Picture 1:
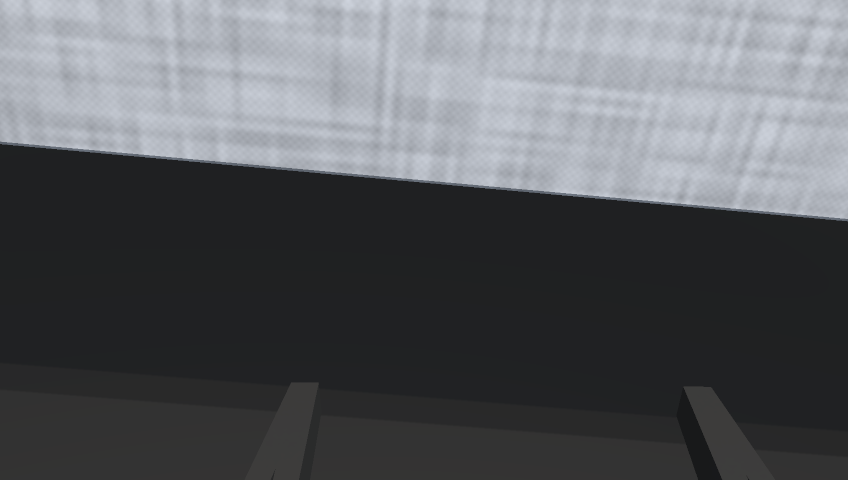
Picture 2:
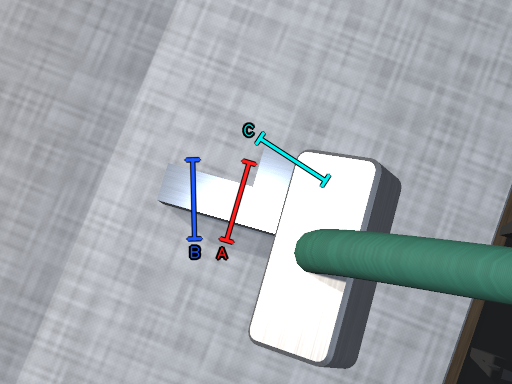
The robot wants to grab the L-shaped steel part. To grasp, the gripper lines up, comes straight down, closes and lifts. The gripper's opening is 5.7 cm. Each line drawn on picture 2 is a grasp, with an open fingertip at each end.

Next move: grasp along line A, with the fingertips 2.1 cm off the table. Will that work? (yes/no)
yes
